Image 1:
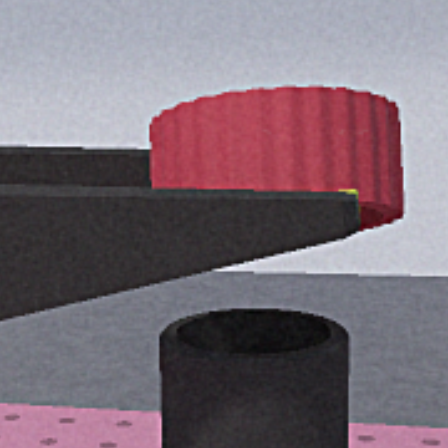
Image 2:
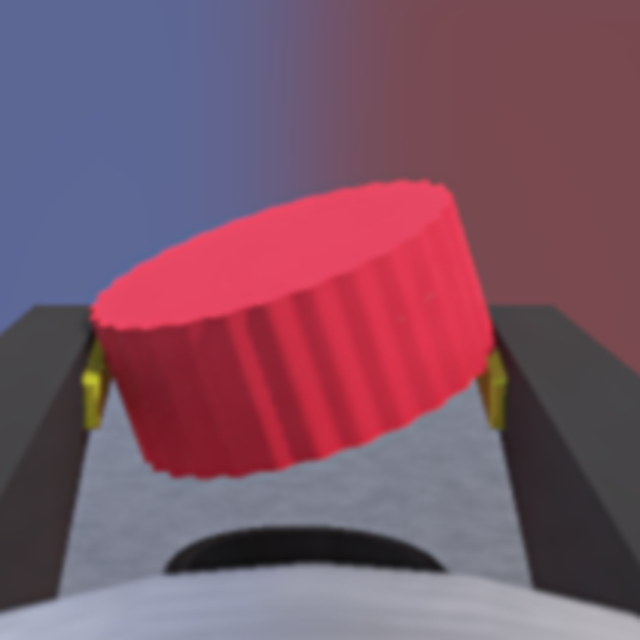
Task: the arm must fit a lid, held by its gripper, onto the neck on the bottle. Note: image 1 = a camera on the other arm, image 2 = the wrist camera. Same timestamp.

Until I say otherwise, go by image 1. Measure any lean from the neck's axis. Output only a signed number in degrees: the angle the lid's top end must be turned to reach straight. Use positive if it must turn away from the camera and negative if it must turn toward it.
-20.0
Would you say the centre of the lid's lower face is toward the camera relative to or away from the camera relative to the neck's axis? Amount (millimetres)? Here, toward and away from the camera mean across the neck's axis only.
Toward, 0.8 mm
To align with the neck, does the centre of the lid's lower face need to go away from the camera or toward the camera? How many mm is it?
Away, 0.8 mm
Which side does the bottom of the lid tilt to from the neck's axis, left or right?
Right
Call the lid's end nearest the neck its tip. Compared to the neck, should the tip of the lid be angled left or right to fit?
Left.
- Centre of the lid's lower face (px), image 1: (277, 222)
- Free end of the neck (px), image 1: (253, 331)
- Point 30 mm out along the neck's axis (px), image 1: (251, 100)
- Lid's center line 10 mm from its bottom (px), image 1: (273, 145)
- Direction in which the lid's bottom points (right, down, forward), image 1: [0.03, 0.99, -0.10]
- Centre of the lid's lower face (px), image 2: (317, 394)
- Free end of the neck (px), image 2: (307, 569)
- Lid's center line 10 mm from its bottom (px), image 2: (280, 286)
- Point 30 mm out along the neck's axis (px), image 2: (318, 221)
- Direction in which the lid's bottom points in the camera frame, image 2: [0.31, 0.91, 0.28]
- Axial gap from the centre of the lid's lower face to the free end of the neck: 14.6 mm
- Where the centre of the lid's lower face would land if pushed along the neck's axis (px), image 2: (312, 557)
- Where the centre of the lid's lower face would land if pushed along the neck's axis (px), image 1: (277, 333)
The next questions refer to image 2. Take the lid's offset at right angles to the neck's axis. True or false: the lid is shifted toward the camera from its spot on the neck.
False
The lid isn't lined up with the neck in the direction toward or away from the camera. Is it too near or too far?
Too far
